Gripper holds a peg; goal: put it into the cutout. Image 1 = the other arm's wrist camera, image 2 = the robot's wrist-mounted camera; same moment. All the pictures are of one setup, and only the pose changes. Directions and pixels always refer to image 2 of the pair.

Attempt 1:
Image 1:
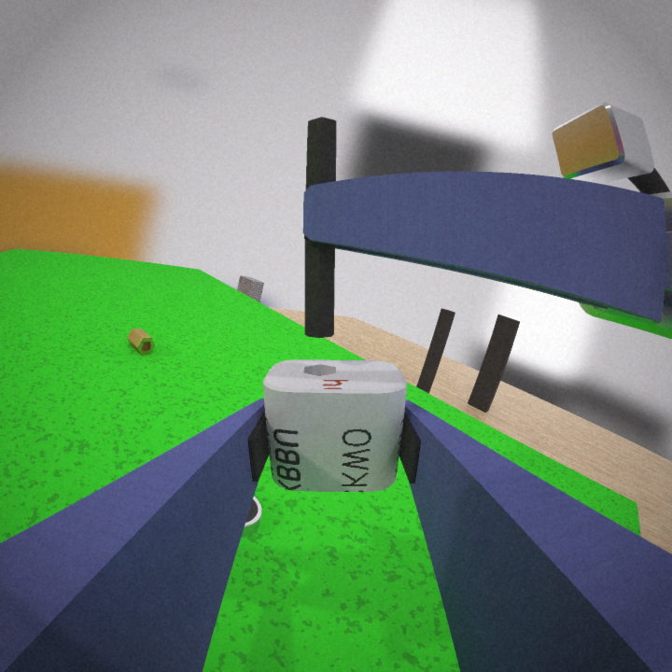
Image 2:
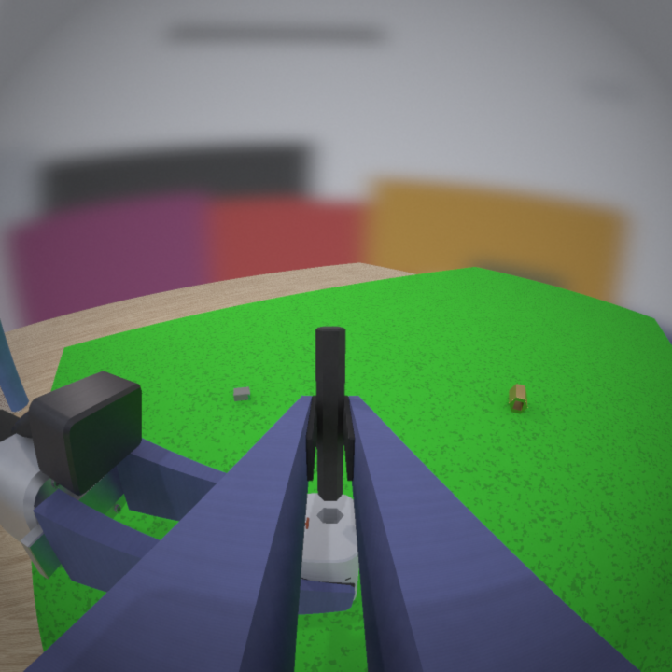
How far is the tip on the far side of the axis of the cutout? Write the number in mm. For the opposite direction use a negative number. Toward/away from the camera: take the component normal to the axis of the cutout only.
0.0

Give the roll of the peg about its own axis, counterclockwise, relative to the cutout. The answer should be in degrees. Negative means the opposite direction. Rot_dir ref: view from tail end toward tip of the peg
0

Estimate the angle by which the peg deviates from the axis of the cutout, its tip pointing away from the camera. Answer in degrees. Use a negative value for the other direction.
0

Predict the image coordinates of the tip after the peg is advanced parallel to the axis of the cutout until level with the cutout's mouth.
[330, 515]

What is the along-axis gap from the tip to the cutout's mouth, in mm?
9.9

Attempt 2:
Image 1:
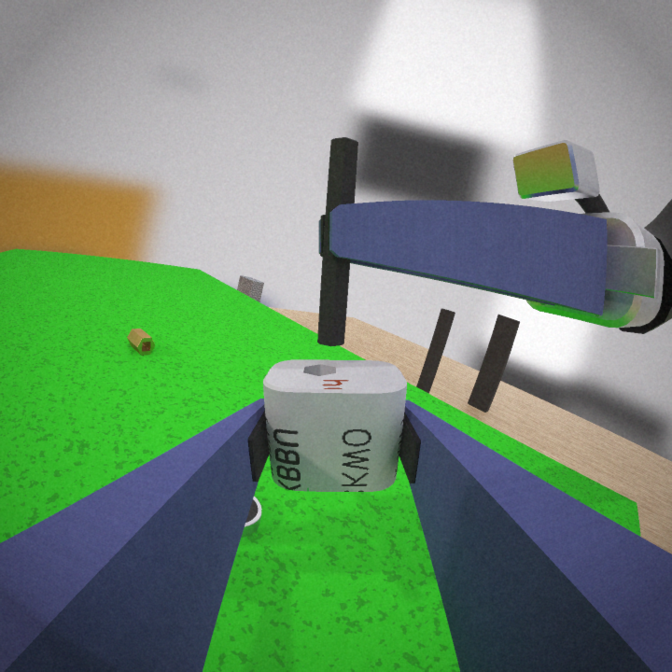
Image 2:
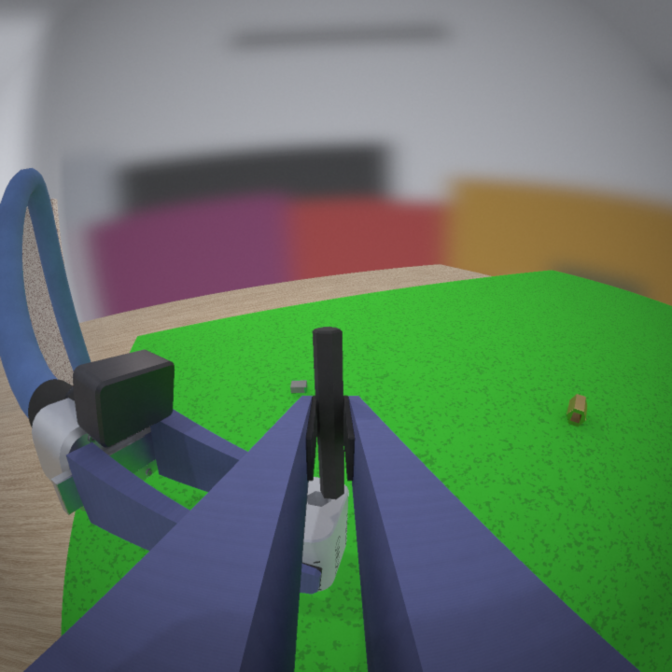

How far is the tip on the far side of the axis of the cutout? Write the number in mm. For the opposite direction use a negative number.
-4.4

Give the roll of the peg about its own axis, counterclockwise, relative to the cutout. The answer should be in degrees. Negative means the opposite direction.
3

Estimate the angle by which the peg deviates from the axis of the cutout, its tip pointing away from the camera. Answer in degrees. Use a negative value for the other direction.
3

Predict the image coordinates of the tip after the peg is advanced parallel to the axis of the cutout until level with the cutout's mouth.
[332, 505]

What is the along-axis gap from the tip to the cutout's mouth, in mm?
6.2

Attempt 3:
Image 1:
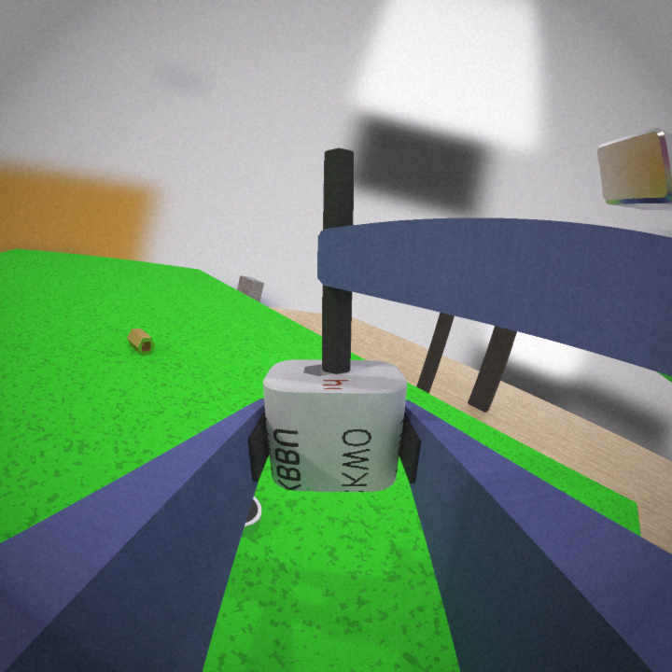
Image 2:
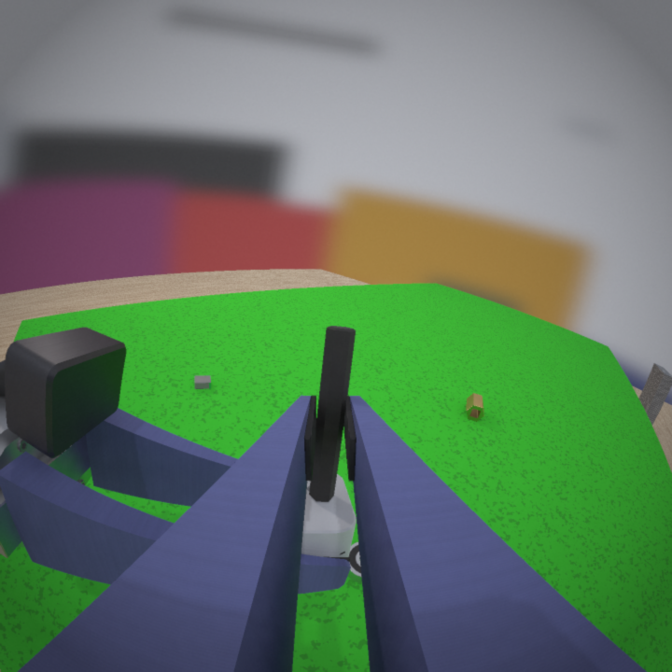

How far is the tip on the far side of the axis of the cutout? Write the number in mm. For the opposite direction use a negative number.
-4.6

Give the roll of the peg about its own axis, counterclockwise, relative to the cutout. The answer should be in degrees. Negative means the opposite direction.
-3

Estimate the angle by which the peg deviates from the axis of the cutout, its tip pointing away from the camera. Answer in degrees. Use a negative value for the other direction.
0

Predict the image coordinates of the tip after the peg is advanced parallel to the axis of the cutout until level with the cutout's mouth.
[321, 496]

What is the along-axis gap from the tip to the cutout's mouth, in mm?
0.2

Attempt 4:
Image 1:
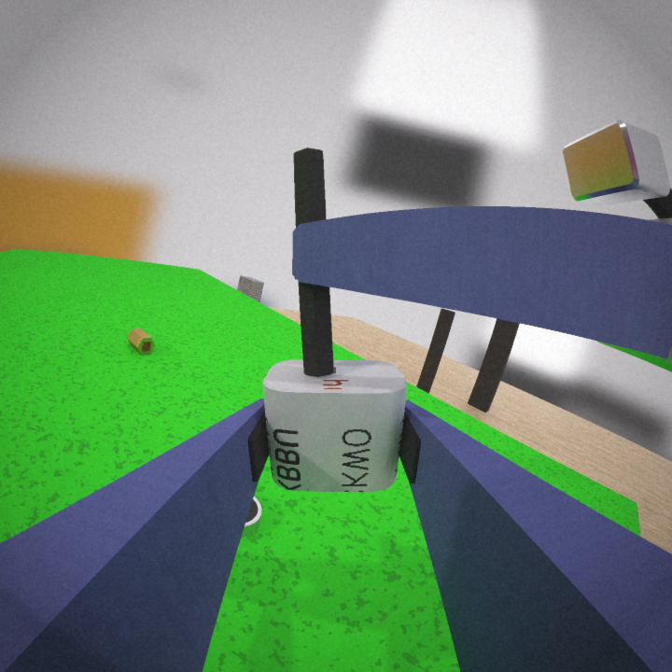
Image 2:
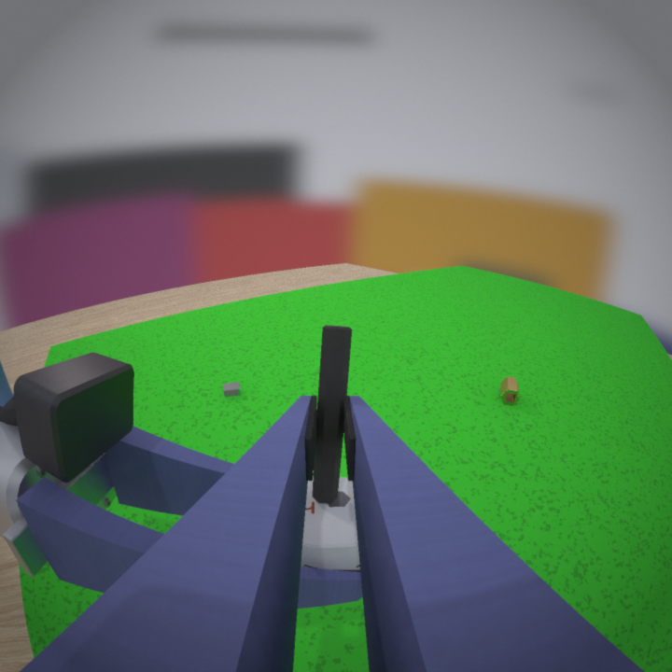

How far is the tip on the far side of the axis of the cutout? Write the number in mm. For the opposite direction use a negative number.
-0.3

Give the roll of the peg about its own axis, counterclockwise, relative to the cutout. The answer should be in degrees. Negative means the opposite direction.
0

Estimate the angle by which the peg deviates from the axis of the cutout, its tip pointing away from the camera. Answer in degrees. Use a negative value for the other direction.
-4

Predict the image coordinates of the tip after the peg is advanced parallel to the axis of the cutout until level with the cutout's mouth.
[324, 499]

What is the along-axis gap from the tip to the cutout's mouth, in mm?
0.5

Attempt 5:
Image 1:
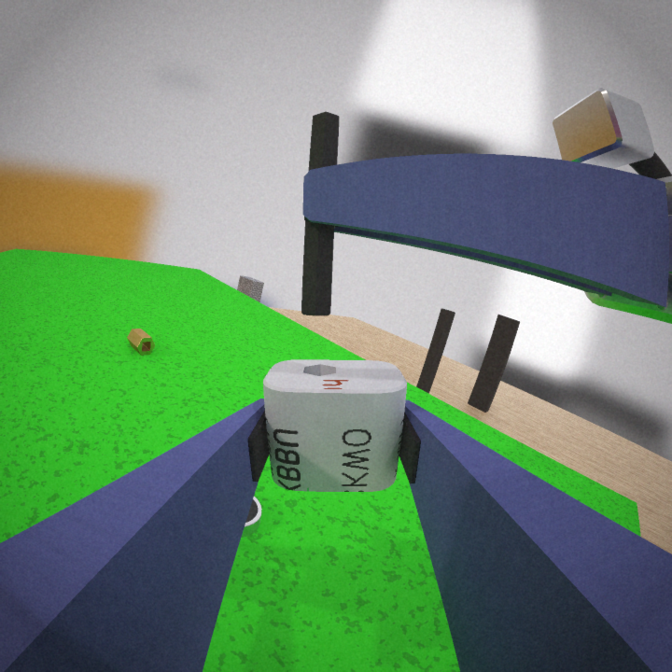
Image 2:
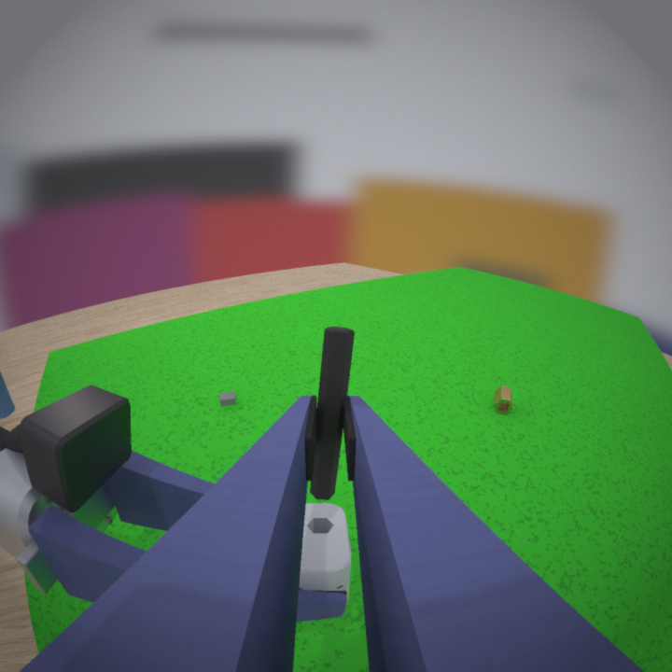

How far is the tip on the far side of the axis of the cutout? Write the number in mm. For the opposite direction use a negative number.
1.0

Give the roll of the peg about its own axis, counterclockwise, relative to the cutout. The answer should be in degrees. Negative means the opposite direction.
-1

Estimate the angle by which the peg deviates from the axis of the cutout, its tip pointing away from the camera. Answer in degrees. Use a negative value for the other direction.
2

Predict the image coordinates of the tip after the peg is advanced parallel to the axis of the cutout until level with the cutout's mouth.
[322, 523]

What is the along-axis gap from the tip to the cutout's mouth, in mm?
15.2
